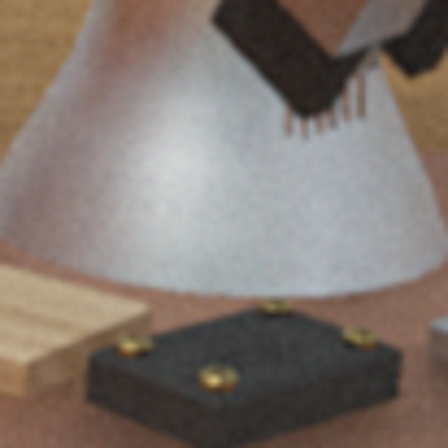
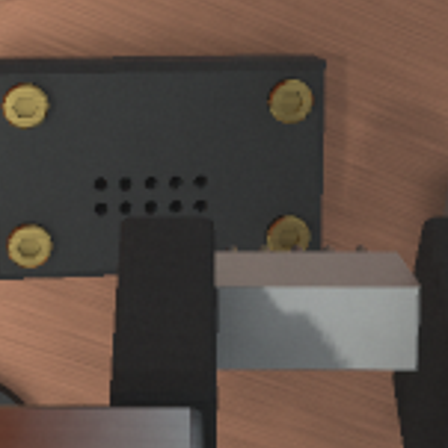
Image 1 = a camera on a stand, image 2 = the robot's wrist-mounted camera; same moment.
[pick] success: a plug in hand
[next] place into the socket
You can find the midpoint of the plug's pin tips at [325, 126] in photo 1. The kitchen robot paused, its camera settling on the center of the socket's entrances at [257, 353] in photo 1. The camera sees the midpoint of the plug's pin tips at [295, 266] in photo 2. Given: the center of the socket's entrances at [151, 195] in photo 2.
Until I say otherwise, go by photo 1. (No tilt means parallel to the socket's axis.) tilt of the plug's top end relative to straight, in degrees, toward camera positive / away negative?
+5°
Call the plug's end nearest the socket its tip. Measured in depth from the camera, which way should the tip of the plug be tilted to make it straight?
Toward the camera
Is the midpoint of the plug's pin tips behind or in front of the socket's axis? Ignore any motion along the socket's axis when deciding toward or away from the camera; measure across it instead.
Behind
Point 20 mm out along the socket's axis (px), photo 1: [268, 242]
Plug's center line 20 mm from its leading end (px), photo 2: [315, 324]
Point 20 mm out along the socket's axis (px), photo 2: [167, 230]
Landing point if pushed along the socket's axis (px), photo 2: [235, 192]
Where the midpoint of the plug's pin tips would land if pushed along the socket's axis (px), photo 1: [303, 340]
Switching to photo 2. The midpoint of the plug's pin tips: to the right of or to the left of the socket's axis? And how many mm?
Right, 11.9 mm
